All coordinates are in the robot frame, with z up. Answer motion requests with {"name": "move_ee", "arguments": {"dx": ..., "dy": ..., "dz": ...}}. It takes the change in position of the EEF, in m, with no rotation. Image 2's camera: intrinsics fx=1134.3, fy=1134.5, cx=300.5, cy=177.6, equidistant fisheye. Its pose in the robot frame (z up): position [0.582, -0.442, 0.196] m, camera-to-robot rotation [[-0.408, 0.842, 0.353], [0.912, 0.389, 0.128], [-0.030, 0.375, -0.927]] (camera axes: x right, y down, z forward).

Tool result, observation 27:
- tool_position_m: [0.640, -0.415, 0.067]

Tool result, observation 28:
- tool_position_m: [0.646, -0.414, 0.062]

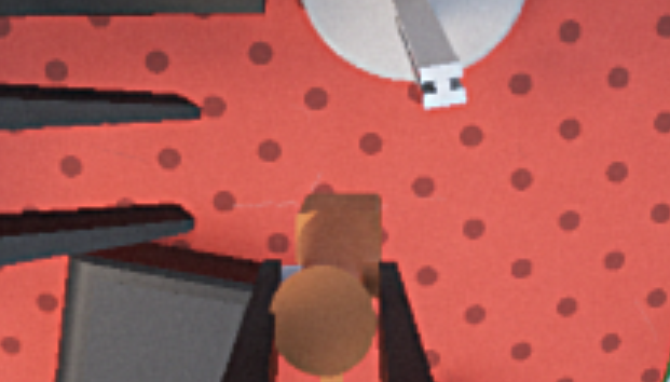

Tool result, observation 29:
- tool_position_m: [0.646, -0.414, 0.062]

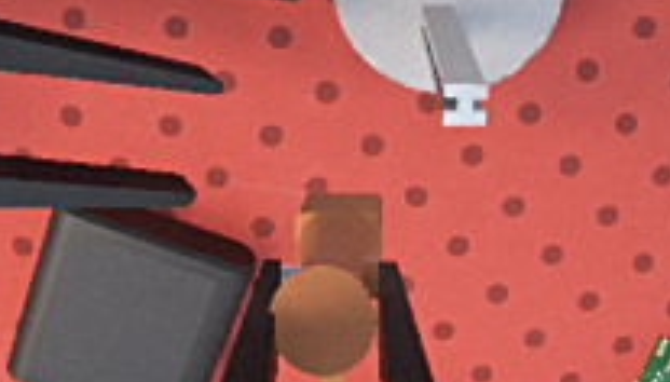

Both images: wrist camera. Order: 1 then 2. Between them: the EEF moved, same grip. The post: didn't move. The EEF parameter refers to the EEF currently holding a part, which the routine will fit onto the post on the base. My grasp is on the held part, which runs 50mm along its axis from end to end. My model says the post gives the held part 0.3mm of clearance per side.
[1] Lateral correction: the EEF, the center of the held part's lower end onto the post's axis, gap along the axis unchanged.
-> {"name": "move_ee", "arguments": {"dx": -0.025, "dy": 0.010, "dz": 0.000}}
